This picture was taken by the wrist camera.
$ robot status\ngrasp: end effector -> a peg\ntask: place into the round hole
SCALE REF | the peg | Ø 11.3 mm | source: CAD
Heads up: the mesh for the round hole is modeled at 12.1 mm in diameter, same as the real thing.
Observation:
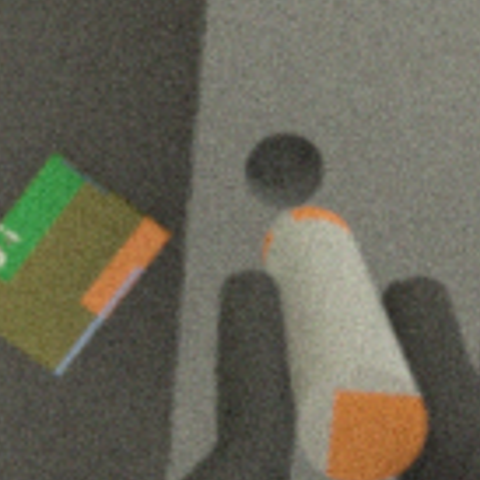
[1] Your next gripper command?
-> It's lined up and straight, so slide it straight in.
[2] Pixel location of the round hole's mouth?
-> (284,170)
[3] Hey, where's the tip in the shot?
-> (308,251)
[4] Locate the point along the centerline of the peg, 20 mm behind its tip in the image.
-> (336,340)
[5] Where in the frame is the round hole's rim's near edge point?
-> (273,133)
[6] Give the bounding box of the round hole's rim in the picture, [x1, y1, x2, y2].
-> [244, 132, 324, 208]
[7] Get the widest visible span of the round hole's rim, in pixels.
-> 79
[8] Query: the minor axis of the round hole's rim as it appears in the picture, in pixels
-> 76
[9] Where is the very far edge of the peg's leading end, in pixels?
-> (321,292)
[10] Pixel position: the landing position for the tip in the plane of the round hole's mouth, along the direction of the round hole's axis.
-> (284,170)
